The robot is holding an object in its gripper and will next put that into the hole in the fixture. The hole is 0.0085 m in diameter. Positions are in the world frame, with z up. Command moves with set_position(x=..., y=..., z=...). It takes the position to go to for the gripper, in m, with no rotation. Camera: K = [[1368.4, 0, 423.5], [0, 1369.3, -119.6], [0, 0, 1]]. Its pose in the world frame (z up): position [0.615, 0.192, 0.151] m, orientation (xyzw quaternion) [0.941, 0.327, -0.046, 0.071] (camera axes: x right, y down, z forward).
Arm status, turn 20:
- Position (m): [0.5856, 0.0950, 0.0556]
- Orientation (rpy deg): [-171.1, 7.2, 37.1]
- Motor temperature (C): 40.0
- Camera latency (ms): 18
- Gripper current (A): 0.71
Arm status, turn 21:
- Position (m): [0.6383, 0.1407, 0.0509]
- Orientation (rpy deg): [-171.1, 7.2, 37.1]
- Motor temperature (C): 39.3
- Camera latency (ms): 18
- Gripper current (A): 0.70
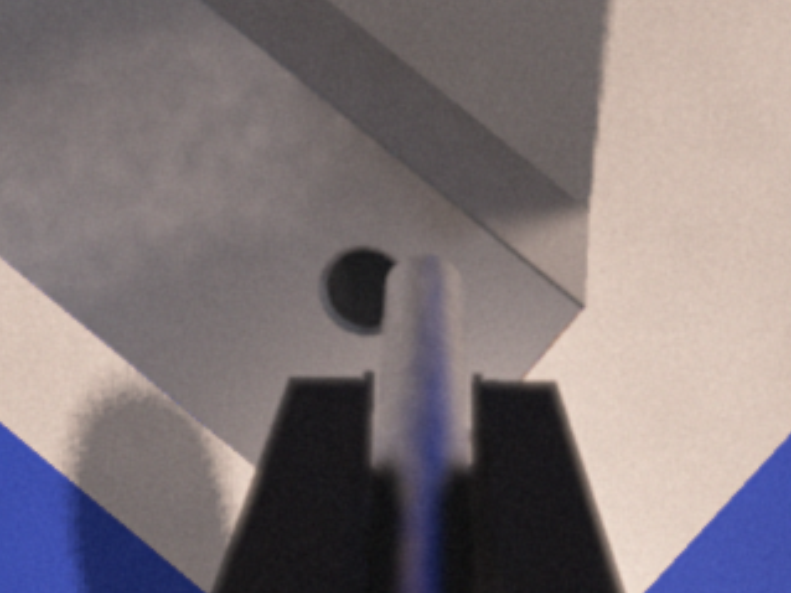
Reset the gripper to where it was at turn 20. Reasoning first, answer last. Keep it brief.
Now at [0.6383, 0.1407, 0.0509]
Move by [-0.0527, -0.0457, 0.0047]
x: 0.6383 - 0.0527 = 0.5856
y: 0.1407 - 0.0457 = 0.0950
z: 0.0509 + 0.0047 = 0.0556
=> set_position(x=0.5856, y=0.0950, z=0.0556)

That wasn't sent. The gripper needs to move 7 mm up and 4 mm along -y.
set_position(x=0.6383, y=0.1367, z=0.0579)

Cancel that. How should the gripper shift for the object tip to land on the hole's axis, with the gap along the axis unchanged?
set_position(x=0.6353, y=0.1319, z=0.0509)
